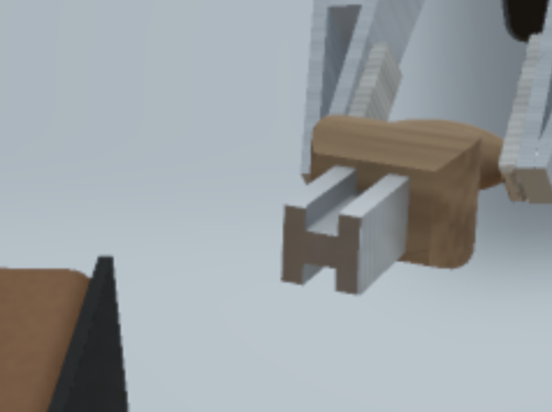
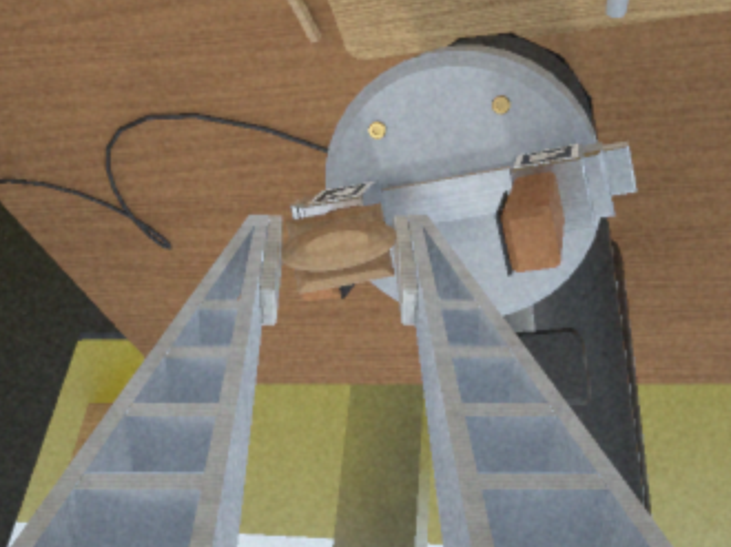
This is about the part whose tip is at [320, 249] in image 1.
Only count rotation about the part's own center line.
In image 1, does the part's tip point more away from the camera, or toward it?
Toward
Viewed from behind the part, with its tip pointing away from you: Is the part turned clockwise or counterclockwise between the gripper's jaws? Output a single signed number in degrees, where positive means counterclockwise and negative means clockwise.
11
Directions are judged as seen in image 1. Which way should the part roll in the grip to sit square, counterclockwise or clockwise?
Counterclockwise
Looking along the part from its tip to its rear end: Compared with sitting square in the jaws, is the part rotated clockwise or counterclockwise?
Clockwise
